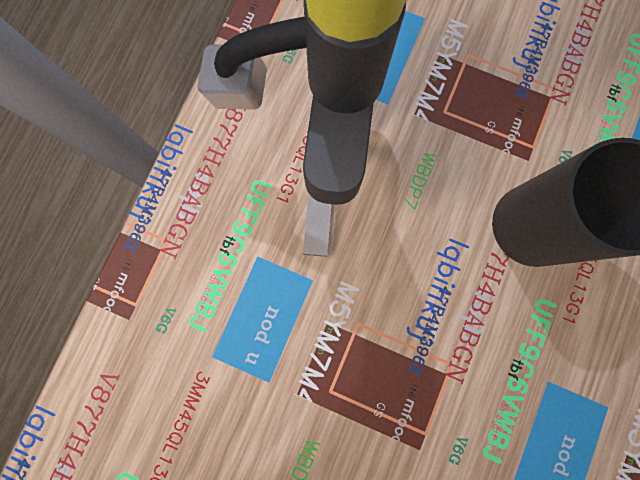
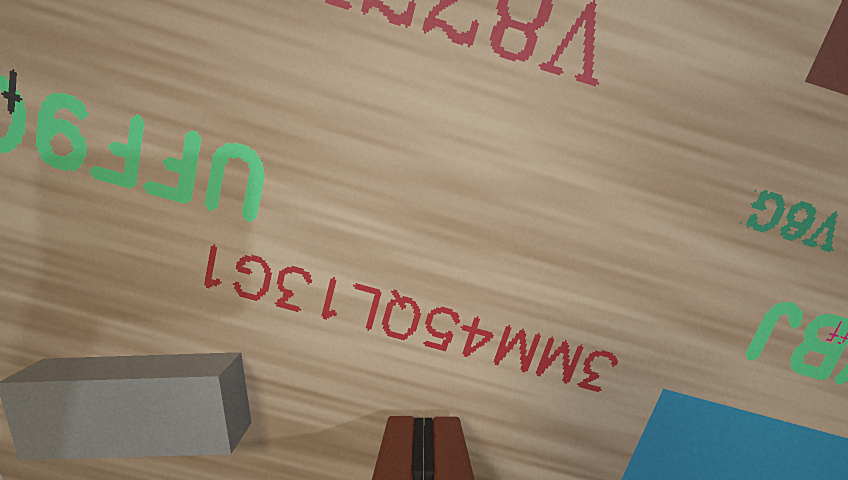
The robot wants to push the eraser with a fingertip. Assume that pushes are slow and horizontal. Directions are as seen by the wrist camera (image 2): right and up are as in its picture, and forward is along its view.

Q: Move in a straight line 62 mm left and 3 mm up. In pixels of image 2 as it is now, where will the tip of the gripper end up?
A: (175, 422)

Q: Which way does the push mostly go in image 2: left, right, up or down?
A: left

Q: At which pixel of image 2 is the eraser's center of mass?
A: (133, 404)

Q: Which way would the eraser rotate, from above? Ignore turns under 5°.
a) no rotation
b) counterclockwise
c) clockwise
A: c

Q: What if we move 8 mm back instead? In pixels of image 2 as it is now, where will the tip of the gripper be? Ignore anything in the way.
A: (423, 451)
